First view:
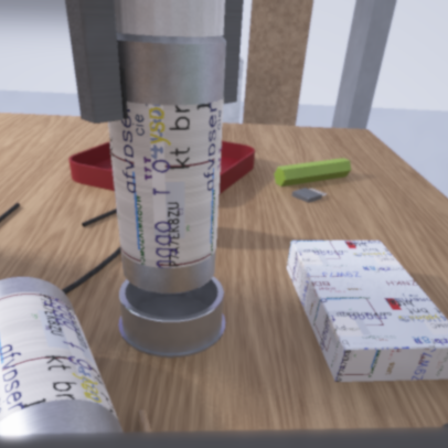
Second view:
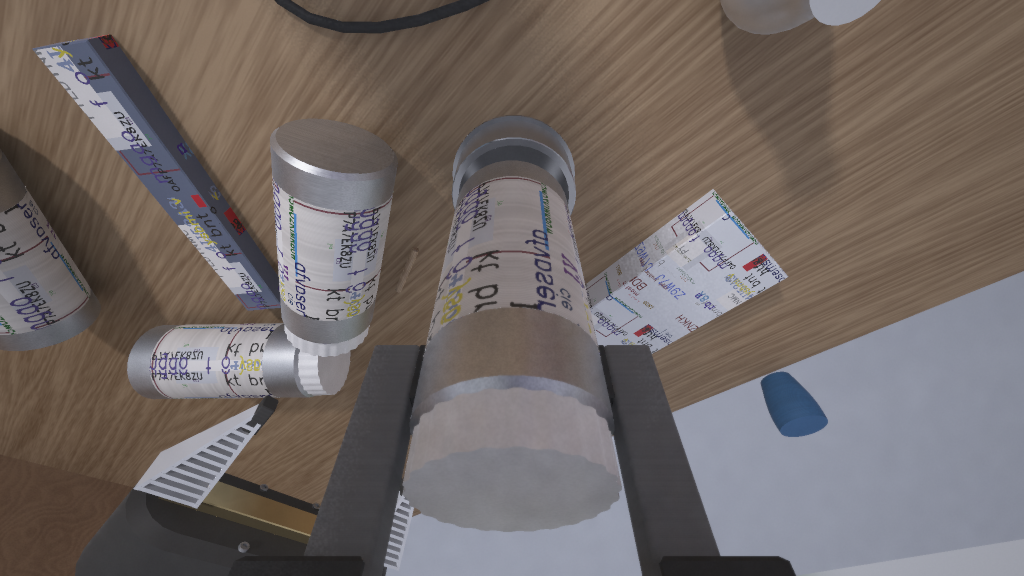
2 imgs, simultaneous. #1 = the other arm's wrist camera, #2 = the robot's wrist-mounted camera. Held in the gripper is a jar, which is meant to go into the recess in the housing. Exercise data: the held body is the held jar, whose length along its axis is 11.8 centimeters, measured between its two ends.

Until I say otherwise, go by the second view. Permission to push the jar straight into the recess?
Yes. It's lined up and straight, so slide it straight in.
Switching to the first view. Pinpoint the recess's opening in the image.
(172, 290)
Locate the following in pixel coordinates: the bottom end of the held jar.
(169, 271)
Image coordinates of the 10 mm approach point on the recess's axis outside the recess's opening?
(171, 274)
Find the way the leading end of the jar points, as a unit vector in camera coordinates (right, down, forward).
[-0.04, 0.79, 0.61]
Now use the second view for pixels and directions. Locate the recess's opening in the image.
(513, 199)
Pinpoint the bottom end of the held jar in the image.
(512, 211)
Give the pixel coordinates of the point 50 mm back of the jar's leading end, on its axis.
(512, 286)
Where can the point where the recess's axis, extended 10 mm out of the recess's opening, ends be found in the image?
(513, 210)
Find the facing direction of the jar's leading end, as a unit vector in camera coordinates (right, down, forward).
[0.00, -0.67, 0.75]
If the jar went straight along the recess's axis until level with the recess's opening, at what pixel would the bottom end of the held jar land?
(512, 198)
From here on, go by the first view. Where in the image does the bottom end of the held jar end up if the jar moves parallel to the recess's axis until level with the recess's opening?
(169, 290)
